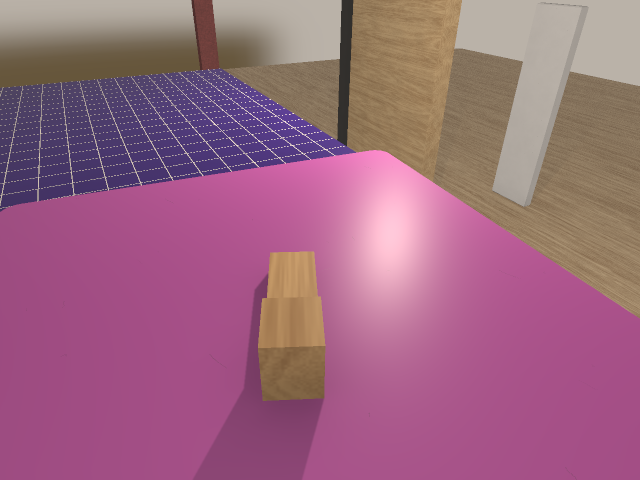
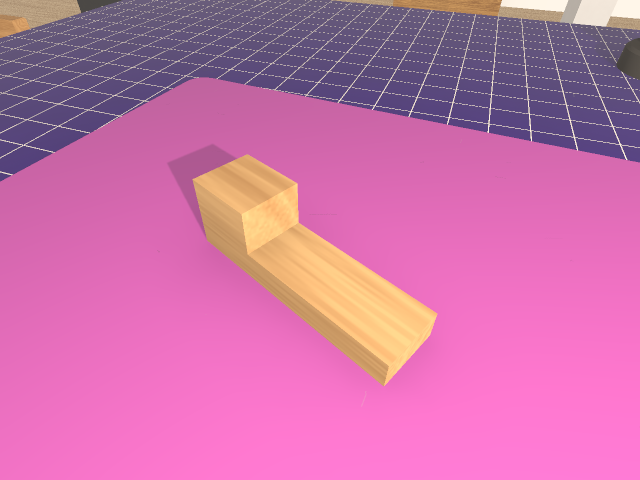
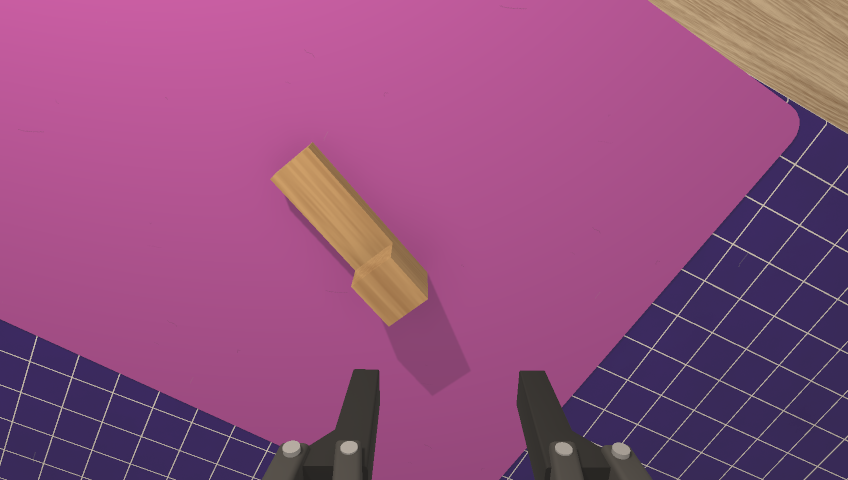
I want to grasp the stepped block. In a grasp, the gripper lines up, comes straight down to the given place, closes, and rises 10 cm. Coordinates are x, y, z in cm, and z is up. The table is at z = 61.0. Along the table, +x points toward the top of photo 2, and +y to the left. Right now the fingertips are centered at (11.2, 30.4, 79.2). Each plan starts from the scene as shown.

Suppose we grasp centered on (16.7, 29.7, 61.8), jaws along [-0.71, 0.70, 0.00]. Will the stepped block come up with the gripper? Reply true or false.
true

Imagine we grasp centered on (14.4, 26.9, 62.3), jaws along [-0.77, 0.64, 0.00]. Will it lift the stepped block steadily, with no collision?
Yes.

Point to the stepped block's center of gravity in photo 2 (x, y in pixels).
(286, 248)
